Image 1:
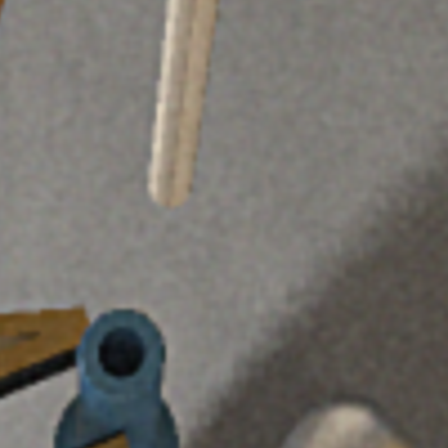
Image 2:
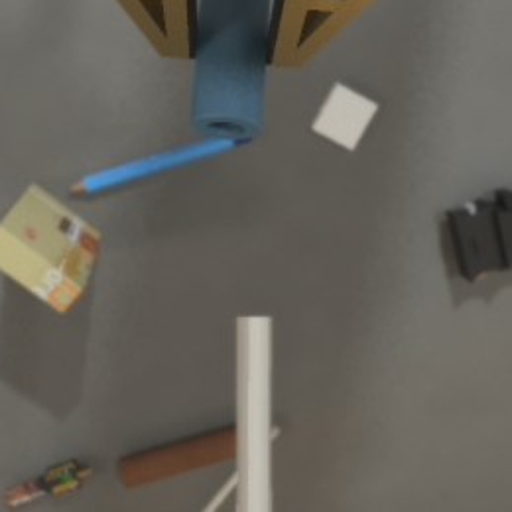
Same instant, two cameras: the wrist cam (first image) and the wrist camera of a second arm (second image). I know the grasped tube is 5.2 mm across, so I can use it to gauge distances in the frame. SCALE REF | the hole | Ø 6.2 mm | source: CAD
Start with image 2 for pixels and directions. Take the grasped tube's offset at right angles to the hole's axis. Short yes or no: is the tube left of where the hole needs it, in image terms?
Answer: No
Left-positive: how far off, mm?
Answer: -6.5 mm
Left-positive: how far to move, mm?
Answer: 6.5 mm
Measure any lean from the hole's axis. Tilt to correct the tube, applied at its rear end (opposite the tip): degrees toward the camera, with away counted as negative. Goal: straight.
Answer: 3°
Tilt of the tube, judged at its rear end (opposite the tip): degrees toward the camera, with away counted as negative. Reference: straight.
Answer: -3°
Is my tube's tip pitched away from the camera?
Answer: No.
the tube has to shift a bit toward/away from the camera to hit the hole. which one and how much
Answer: toward, 8.0 mm
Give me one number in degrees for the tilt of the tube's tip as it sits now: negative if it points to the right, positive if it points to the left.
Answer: +4°
